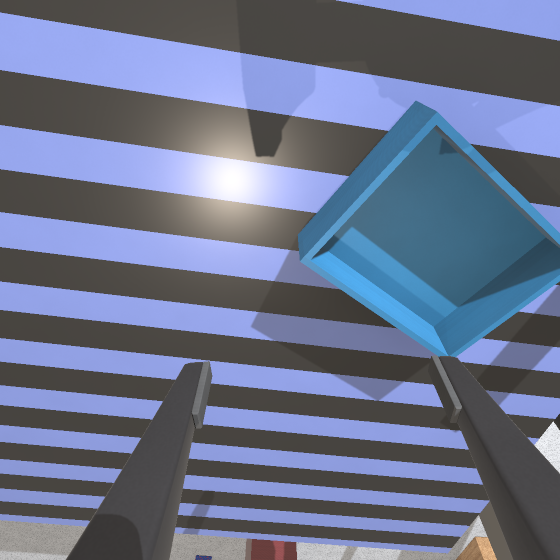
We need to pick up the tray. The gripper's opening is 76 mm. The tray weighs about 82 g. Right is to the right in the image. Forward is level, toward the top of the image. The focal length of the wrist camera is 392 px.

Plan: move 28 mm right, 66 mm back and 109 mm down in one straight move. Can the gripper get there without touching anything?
No
